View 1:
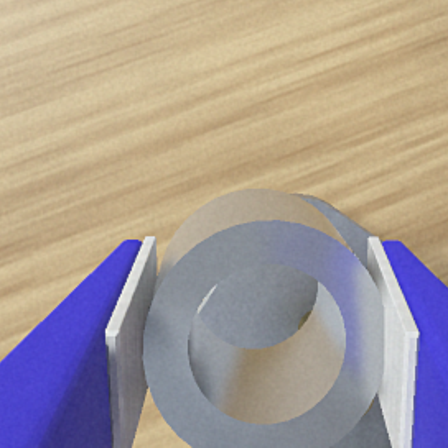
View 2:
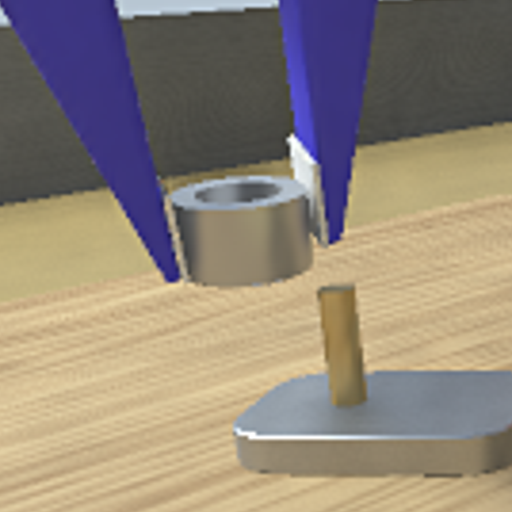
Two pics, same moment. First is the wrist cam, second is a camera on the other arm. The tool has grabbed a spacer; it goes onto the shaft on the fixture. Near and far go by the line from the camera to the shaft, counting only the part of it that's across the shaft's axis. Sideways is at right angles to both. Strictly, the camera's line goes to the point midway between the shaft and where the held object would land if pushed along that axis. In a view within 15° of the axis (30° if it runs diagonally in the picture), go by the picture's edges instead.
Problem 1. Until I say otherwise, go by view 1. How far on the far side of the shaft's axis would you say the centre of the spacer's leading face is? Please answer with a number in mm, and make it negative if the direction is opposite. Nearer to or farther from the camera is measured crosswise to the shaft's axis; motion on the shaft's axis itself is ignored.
-20.8

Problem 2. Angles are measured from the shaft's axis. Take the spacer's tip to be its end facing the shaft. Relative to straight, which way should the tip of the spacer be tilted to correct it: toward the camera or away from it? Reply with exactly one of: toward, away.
away
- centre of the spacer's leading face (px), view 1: (256, 285)
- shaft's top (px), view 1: (349, 392)
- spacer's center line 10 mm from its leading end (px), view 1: (262, 319)
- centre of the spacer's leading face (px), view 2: (248, 267)
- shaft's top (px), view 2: (336, 288)
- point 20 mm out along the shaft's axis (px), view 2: (323, 187)
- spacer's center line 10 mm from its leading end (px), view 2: (242, 220)
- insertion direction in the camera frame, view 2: [0.08, 0.93, 0.35]
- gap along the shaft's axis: 3.8 mm
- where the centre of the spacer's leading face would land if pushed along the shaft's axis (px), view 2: (250, 285)
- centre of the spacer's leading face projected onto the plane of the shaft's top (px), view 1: (254, 277)
